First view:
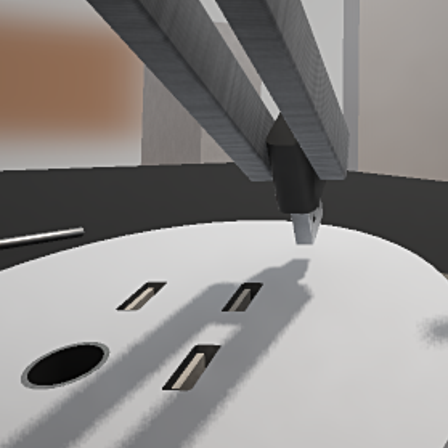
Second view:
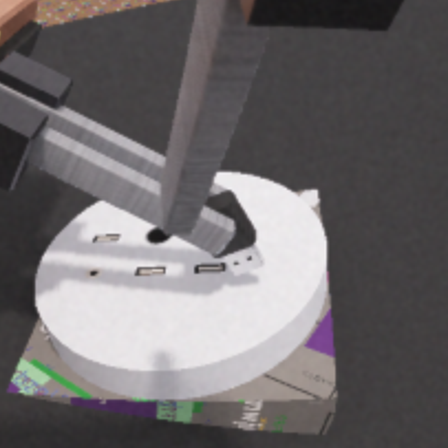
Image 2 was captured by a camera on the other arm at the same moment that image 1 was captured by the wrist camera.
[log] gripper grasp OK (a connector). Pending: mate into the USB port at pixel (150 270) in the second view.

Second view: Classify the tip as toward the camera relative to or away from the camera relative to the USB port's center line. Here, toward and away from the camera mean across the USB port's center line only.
Toward

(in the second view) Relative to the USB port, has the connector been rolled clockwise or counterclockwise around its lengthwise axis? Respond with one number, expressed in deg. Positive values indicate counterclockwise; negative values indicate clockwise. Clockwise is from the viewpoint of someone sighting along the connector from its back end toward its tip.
0.0

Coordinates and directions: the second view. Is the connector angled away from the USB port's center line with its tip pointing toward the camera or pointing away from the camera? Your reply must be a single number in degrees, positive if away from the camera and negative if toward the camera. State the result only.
-4.7

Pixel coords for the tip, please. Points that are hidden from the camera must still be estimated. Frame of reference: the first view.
(310, 228)

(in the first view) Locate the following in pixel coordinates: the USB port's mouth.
(193, 366)

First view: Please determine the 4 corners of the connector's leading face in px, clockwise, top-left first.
(306, 213), (323, 213), (313, 245), (295, 245)

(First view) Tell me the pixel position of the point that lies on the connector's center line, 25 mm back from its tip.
(297, 147)

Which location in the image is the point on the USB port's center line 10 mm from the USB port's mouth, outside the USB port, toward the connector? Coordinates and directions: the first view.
(189, 314)

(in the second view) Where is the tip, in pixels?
(249, 267)

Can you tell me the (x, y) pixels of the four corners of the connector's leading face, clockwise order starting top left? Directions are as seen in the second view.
(235, 268), (264, 258), (264, 266), (234, 276)

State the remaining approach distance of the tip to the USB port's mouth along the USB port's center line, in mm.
9.4 mm

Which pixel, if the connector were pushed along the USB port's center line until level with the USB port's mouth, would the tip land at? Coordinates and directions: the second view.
(251, 285)

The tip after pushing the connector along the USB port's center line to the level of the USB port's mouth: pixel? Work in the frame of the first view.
(311, 263)

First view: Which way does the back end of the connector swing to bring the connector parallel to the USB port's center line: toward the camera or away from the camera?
Away

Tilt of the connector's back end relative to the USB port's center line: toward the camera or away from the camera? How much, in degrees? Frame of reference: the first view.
Toward, 19.1 deg

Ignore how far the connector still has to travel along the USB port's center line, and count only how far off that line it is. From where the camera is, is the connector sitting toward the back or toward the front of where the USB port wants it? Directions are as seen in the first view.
back

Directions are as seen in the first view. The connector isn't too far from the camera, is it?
Yes, it is.

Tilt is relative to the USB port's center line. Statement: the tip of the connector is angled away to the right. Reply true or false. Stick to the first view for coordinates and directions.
true
